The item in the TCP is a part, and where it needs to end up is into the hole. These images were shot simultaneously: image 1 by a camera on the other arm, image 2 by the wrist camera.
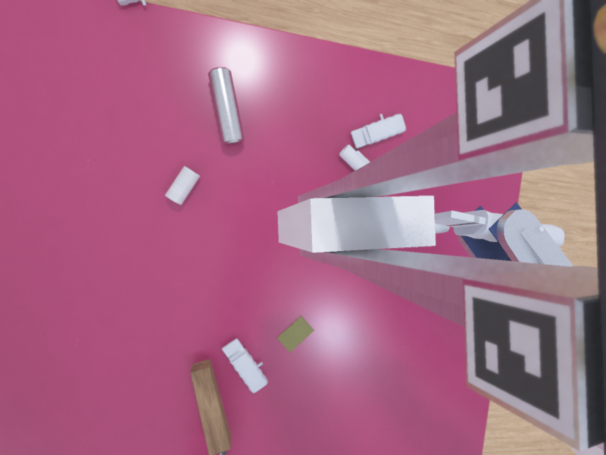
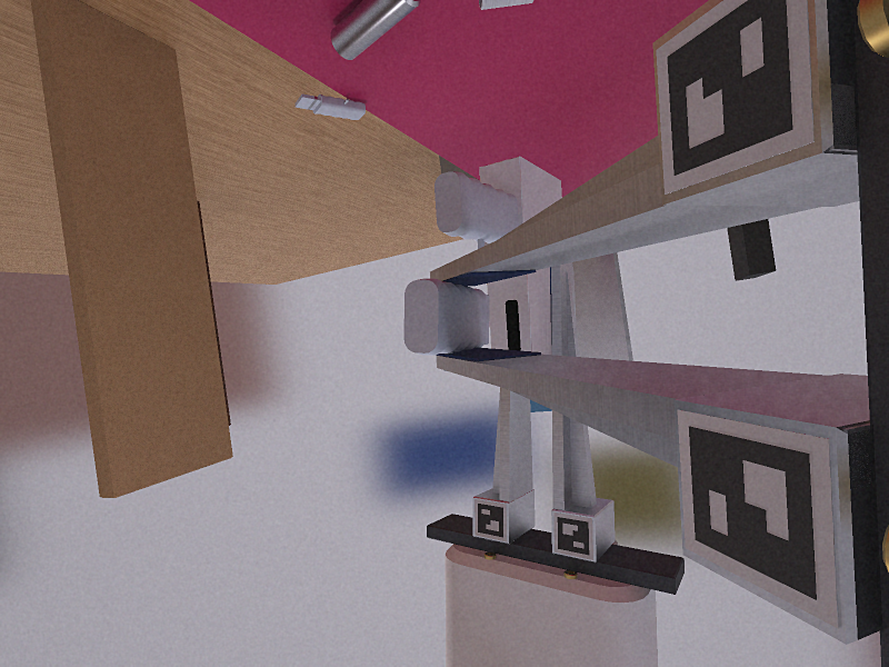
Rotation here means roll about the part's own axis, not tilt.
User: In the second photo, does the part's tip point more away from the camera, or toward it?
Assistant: Away
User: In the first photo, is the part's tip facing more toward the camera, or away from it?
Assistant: Toward
